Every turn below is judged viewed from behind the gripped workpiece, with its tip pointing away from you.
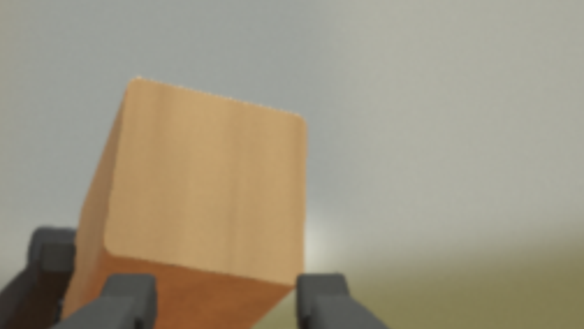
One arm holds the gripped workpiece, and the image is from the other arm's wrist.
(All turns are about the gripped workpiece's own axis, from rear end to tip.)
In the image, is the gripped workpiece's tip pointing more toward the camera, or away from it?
Toward

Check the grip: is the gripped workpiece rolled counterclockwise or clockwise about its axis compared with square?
Counterclockwise
